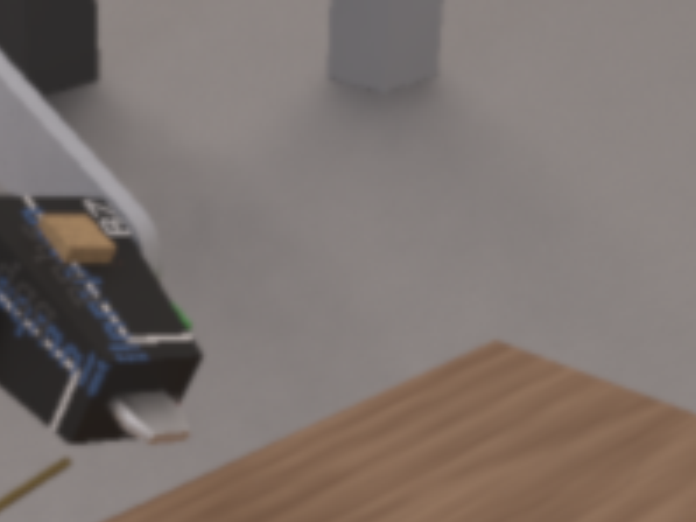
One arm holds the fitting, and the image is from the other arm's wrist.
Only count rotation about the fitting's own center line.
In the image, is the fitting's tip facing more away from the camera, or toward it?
Toward
